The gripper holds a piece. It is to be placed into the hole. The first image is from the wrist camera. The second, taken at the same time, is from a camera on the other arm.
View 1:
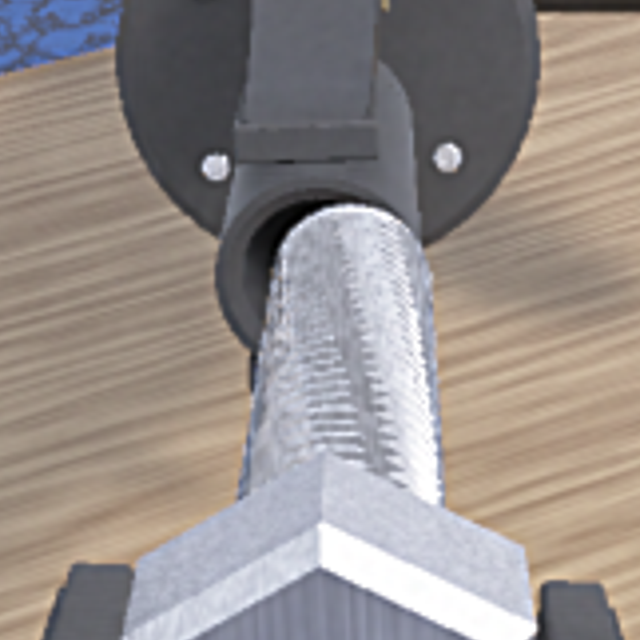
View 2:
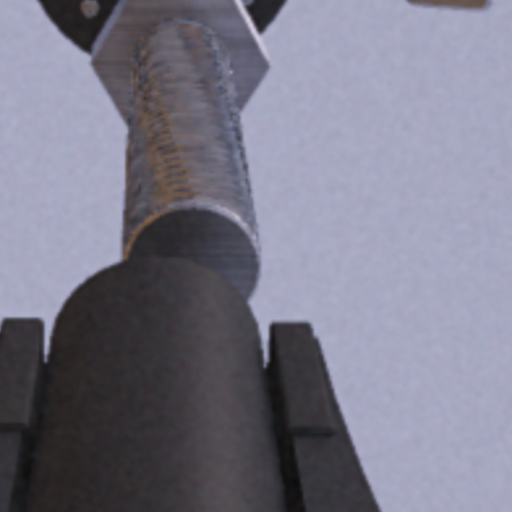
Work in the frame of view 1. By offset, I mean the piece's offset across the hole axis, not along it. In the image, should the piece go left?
Yes

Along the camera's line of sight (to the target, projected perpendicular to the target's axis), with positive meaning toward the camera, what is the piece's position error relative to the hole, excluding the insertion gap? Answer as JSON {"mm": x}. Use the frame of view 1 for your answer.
{"mm": 5.3}

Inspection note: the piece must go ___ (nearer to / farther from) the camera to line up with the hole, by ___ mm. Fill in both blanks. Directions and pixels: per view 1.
Farther from, 5.3 mm
